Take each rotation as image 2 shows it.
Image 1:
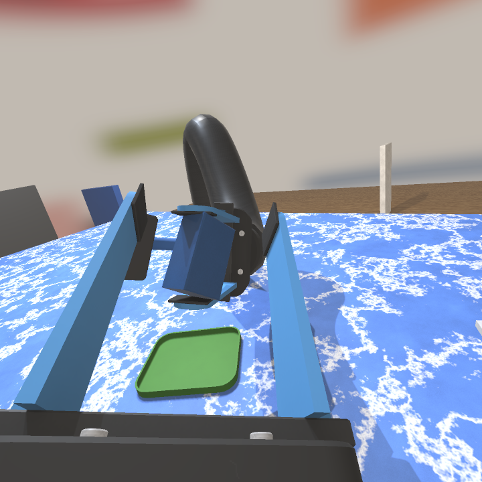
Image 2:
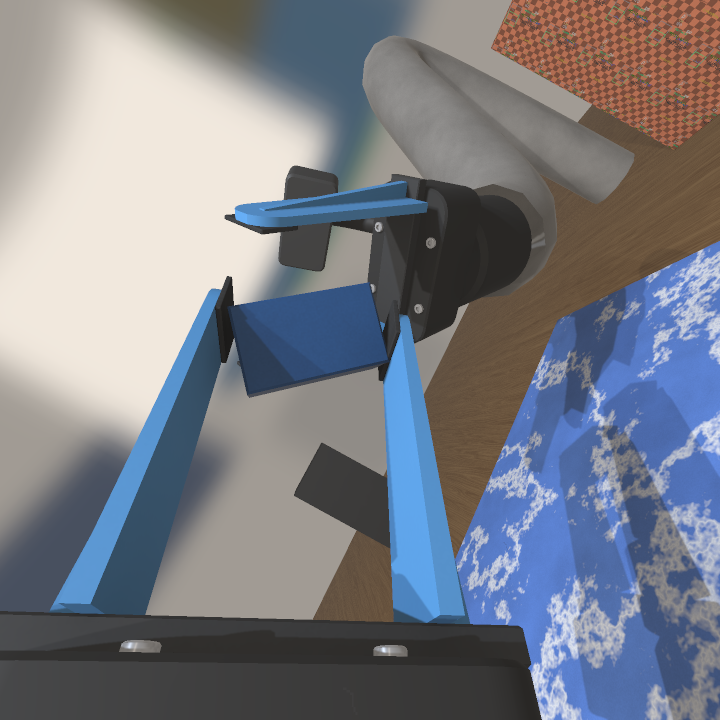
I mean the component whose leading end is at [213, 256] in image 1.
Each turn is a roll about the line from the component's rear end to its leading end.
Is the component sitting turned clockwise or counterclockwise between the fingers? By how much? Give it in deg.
counterclockwise, 20°
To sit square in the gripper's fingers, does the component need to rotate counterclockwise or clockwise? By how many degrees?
clockwise, 20°
